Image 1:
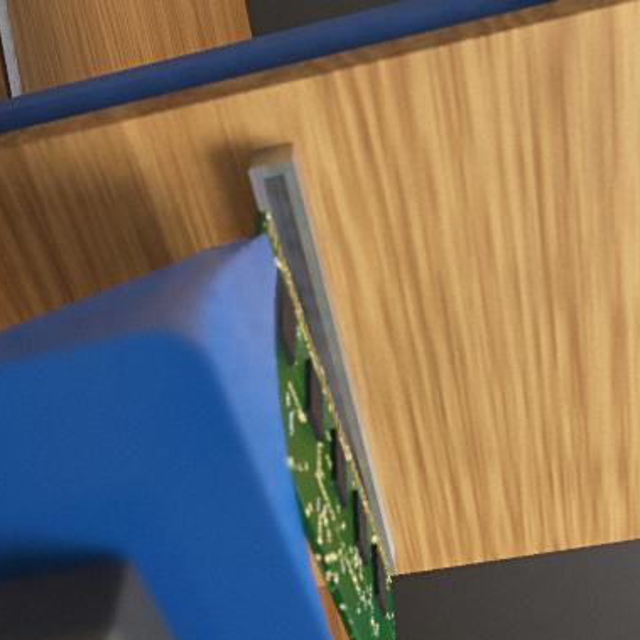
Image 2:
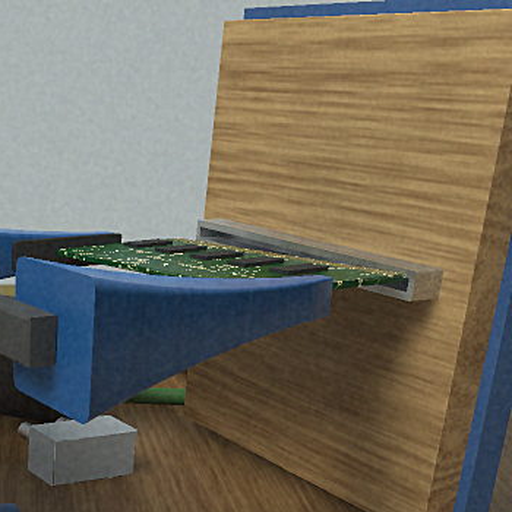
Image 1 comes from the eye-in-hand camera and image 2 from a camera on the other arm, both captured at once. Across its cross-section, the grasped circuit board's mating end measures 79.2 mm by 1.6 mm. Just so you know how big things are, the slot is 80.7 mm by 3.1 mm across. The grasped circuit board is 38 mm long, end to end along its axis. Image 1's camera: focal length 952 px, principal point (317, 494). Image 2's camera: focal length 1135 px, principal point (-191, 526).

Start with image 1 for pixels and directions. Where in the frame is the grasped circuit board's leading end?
(334, 418)
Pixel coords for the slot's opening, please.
(334, 404)
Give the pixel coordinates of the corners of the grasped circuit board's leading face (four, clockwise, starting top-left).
(259, 221), (270, 218), (387, 559), (379, 560)
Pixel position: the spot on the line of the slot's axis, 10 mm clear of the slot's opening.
(334, 440)
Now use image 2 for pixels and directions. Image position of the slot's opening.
(290, 255)
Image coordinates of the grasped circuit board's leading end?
(277, 256)
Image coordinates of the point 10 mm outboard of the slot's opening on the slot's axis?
(255, 258)
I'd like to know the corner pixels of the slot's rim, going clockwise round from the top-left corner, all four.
(201, 226), (407, 277), (405, 291), (200, 238)
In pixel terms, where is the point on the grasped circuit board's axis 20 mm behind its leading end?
(210, 263)
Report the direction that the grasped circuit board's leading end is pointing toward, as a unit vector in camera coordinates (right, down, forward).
[0.94, -0.16, 0.30]
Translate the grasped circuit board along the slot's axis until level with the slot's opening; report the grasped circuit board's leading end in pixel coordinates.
(291, 255)
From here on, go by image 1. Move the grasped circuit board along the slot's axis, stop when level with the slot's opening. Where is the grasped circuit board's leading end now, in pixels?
(334, 405)
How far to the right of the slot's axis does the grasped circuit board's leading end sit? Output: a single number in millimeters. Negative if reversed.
0.0
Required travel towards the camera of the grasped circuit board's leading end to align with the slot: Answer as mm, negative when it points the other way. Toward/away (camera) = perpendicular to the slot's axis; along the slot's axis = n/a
0.2
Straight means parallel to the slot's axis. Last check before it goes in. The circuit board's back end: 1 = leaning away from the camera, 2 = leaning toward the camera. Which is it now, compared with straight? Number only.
1
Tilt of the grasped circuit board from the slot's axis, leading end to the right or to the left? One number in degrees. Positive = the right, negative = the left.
-1
